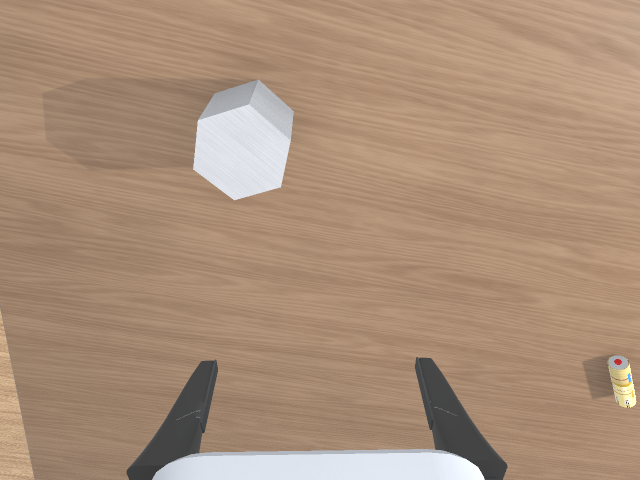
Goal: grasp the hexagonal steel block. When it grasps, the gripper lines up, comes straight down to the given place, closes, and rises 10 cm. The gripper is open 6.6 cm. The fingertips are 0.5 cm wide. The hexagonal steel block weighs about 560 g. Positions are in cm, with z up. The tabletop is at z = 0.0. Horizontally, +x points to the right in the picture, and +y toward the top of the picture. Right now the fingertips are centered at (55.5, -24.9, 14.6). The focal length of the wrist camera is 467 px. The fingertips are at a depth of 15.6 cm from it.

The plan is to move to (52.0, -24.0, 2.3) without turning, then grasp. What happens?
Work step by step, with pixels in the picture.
Open fingertips: (189, 180) and (310, 179)
Their height above the table: 2.3 cm
Way in: clear.
The fingers overlap it by 2.1 cm from their tips.
They meet a corner or a slope.
That's too steep for friction to hold.
Answer: It slips out as the fingers close.

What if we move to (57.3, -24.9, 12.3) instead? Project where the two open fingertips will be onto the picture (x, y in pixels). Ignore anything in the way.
(275, 317) and (452, 315)

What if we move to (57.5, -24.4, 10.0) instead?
(282, 269) and (443, 267)

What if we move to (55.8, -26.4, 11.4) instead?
(241, 330) and (403, 328)

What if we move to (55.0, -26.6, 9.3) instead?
(231, 301) and (378, 299)

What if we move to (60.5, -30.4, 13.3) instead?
(355, 430) and (511, 428)

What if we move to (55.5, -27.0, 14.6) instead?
(224, 406) and (408, 403)

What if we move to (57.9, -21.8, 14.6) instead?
(283, 291) and (504, 289)
